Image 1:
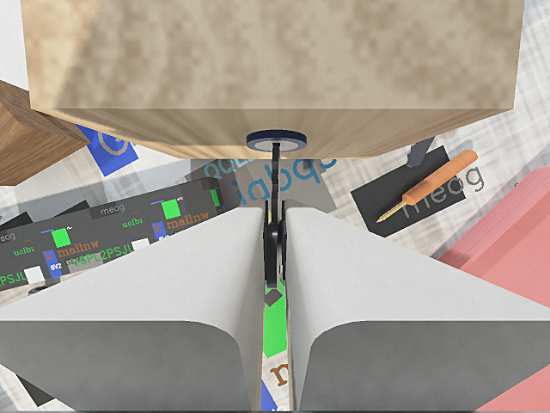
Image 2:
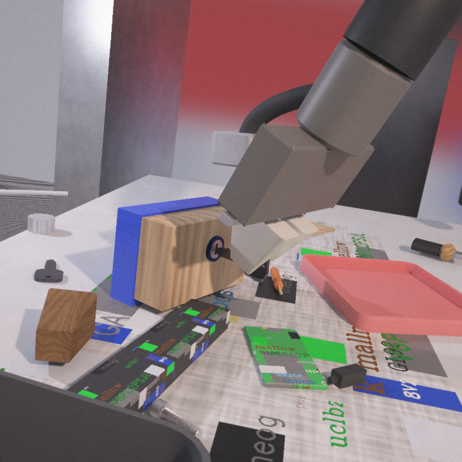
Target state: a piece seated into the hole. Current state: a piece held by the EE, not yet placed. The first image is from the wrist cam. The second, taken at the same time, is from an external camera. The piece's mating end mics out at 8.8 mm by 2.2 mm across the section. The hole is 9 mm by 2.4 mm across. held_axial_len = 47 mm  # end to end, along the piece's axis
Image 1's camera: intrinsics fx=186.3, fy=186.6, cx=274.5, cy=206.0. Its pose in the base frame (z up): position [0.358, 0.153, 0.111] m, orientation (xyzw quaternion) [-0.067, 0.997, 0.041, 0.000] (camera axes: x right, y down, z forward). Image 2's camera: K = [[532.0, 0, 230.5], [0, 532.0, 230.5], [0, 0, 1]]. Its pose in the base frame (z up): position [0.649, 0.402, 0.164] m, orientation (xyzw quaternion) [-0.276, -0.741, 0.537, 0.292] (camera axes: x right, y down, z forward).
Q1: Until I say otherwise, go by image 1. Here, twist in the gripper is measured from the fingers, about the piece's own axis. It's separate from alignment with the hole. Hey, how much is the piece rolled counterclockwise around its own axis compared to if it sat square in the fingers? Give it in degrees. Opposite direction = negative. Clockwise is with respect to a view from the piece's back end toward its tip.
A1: 7
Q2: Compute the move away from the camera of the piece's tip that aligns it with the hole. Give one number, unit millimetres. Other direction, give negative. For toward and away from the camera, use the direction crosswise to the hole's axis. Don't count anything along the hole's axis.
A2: 0.0
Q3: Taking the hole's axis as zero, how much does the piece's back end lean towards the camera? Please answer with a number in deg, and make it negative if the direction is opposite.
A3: 0
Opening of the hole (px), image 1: (276, 146)
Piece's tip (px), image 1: (276, 146)
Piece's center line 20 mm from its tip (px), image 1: (275, 205)
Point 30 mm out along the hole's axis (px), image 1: (276, 233)
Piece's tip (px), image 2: (216, 249)
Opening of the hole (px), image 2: (216, 249)
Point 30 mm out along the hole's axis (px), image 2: (248, 260)
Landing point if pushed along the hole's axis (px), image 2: (216, 249)
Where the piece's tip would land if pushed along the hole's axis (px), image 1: (276, 146)
